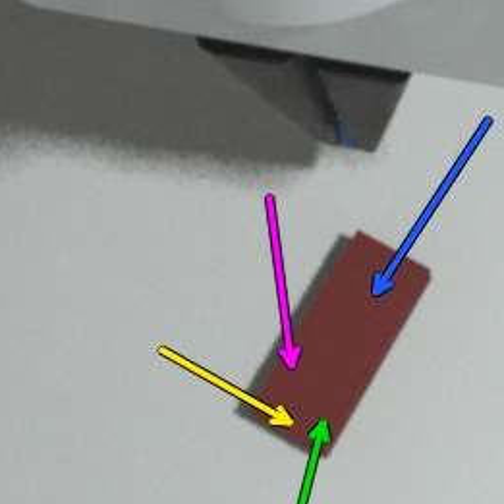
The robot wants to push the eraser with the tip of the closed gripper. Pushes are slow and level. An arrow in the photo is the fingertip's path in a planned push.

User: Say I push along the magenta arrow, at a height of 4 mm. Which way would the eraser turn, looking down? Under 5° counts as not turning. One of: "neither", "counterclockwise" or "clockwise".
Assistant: counterclockwise
